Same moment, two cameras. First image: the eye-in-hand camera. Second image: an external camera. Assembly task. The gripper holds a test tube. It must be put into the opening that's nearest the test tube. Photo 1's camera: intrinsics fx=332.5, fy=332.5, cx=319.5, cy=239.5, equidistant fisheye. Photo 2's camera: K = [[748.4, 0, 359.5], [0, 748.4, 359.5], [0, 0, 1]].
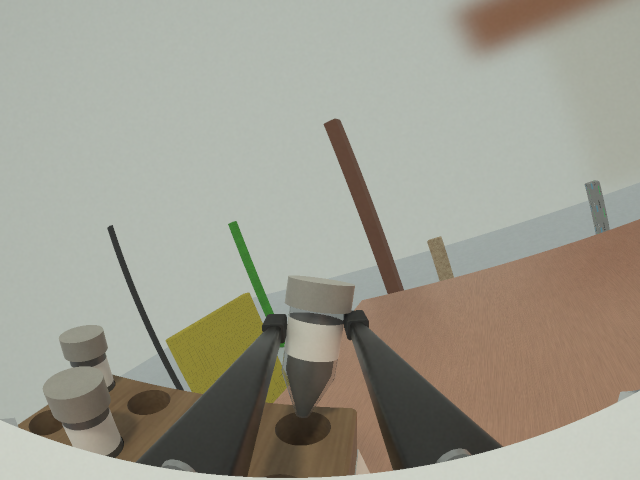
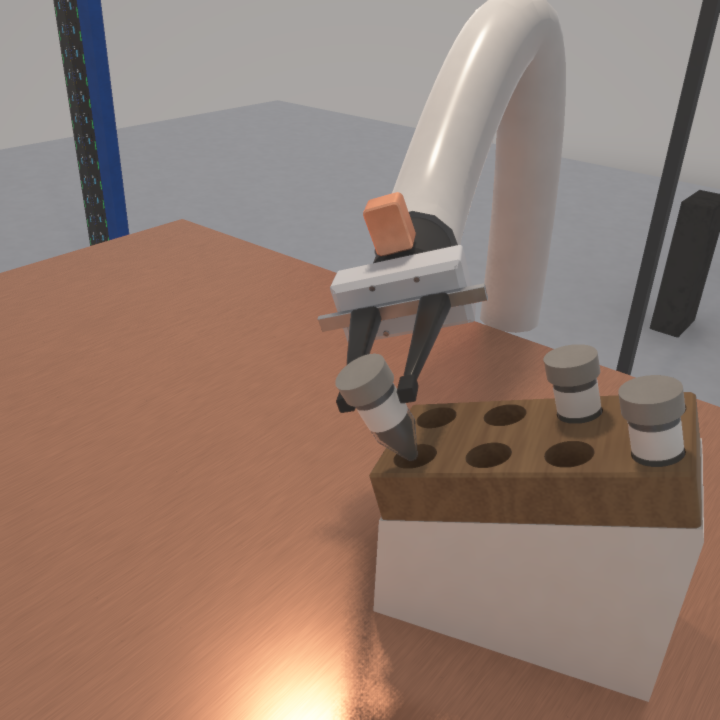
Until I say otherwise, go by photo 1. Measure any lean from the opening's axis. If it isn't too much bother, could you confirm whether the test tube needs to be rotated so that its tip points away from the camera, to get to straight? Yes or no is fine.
Yes
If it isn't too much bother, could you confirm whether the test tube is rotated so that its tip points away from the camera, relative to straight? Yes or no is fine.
No
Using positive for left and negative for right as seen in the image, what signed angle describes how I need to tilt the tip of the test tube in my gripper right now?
-12°
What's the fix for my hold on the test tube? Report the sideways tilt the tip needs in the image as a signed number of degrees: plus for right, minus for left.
12°
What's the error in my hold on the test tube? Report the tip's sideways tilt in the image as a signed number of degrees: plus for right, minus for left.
-12°
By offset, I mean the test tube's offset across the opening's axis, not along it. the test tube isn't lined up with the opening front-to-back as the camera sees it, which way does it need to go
forward, toward the camera
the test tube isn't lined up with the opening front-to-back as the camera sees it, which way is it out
back, away from the camera
